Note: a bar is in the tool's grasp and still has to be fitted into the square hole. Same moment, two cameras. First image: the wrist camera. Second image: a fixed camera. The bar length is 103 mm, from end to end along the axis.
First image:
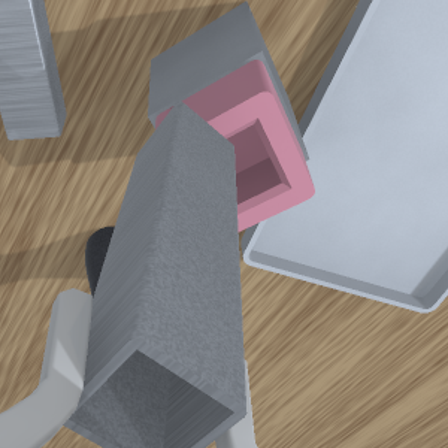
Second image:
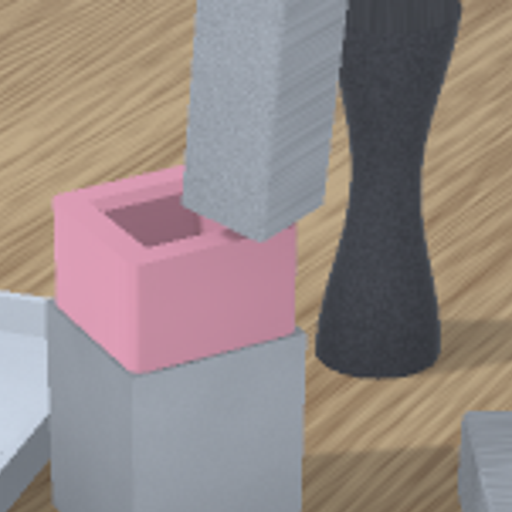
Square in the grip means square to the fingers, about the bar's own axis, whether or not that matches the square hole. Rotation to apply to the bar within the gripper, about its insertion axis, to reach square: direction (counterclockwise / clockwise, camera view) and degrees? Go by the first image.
counterclockwise, 8.7°

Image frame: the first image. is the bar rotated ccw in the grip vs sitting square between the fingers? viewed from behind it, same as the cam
no

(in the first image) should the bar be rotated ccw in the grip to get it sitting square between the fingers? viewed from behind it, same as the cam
yes

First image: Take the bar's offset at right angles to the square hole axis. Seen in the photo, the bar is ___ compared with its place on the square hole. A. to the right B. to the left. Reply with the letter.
B

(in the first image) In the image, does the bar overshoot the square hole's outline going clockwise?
No.

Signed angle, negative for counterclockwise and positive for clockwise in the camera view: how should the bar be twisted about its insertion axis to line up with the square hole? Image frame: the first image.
22.3°

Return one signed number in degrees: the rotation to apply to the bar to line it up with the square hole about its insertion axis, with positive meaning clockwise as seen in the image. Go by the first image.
22.3

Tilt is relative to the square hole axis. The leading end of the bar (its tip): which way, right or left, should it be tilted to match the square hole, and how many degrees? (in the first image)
Left, 3.0°

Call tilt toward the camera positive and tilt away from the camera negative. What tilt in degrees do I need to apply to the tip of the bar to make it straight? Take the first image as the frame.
+7.4°

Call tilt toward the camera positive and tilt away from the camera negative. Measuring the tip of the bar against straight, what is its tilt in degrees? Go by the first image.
-7.4°

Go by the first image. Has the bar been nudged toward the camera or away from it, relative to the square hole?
Toward it

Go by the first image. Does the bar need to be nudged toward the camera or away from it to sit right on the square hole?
Away from it

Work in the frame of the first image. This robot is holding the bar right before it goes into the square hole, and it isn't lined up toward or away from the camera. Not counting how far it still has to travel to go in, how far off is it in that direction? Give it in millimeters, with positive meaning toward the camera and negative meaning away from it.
+11.9 mm
